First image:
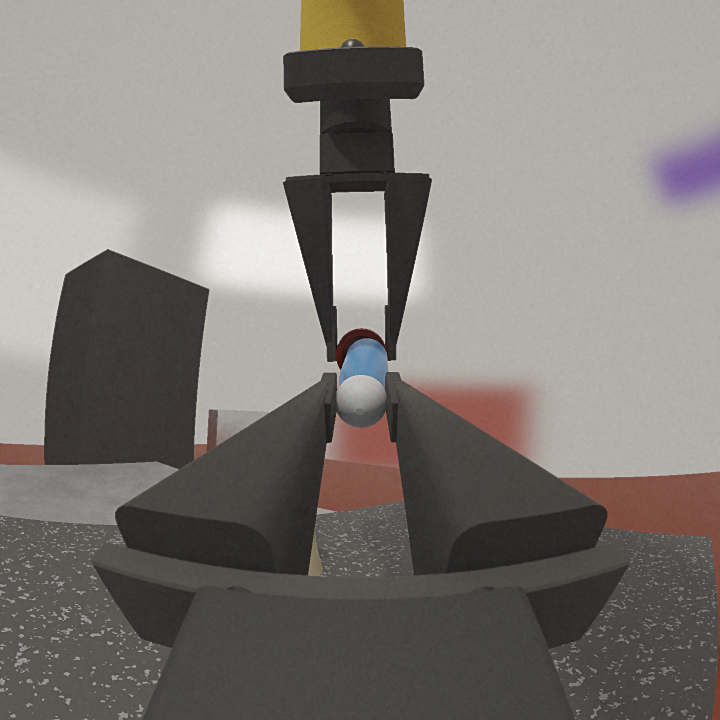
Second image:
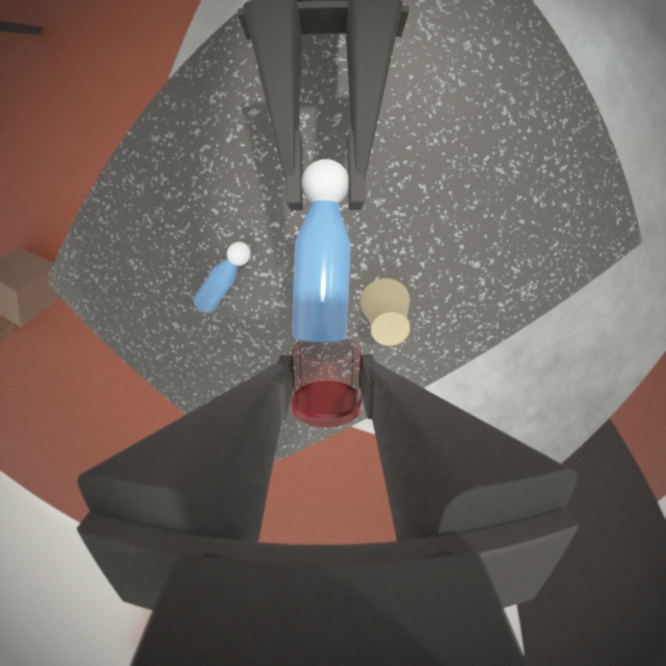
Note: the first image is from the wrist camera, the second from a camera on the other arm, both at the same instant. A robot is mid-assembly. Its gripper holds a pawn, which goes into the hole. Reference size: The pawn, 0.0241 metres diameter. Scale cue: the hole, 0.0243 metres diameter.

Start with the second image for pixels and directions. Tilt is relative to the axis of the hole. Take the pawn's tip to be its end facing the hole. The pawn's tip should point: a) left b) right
b
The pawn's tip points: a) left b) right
a
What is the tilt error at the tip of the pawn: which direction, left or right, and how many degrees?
Left, 3.1°
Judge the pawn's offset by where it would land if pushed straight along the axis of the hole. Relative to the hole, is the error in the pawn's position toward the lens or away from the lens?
Away from the lens
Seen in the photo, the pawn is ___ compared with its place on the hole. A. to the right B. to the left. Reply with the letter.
B
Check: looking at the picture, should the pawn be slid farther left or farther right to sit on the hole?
Farther right
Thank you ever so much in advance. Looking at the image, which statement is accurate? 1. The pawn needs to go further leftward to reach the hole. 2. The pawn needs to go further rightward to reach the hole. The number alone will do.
2
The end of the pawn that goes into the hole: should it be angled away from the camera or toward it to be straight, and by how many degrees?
Away from the camera, 10.8°
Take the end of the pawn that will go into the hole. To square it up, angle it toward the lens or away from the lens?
Away from the lens
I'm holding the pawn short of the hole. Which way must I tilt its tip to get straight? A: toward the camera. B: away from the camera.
B
